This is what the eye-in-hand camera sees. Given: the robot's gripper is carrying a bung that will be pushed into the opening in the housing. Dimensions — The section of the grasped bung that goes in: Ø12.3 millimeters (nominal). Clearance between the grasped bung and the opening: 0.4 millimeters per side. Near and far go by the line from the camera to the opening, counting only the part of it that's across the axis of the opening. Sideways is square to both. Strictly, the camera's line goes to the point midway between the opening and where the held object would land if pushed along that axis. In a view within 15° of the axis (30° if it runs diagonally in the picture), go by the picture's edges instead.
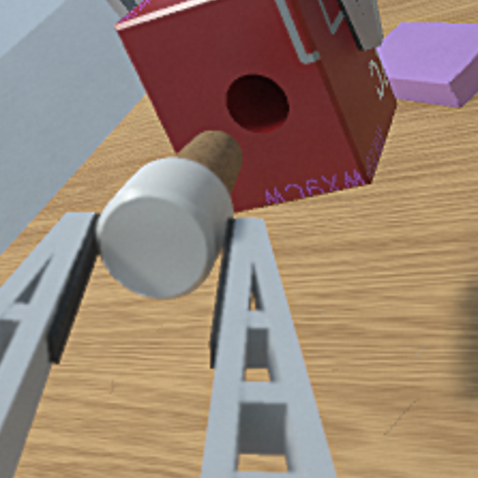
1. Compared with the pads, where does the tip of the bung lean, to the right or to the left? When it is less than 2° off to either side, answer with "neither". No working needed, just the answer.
right

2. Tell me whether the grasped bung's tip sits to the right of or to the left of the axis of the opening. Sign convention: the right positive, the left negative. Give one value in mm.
-1.1

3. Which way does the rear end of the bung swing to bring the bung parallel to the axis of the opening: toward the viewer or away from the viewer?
away

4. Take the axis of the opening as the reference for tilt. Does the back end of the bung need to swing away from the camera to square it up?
Yes

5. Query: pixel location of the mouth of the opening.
(257, 104)

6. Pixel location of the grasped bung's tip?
(215, 156)

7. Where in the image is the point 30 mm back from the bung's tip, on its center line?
(166, 228)

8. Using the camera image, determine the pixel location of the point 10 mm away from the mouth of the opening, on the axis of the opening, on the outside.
(242, 127)

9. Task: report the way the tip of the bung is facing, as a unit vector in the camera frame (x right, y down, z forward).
[0.15, -0.28, 0.95]

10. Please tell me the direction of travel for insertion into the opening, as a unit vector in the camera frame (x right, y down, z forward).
[0.25, -0.43, 0.87]

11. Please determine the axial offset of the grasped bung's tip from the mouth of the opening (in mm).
22.4 mm

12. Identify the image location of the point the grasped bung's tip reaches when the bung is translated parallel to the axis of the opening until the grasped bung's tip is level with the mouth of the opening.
(252, 101)
